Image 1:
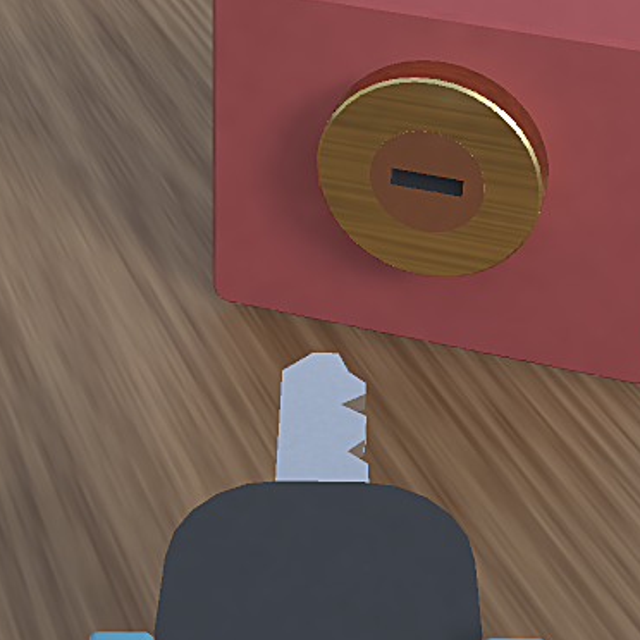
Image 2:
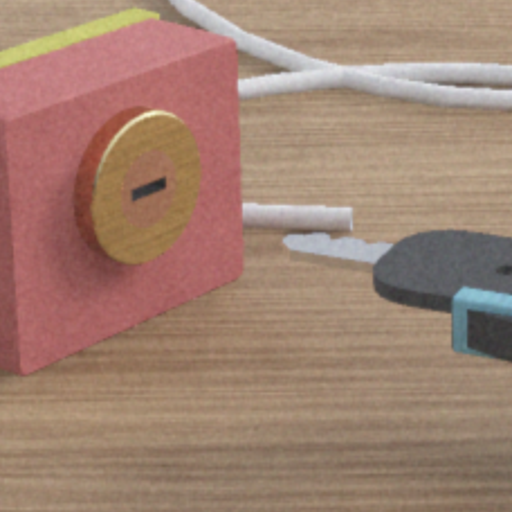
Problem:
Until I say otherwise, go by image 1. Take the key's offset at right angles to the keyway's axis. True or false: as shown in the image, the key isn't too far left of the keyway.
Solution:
False
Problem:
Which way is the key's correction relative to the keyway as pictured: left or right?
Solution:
Right
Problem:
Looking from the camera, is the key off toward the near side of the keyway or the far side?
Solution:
Far side
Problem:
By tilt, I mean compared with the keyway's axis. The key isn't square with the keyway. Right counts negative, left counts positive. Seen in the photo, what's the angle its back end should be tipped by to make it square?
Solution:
15°
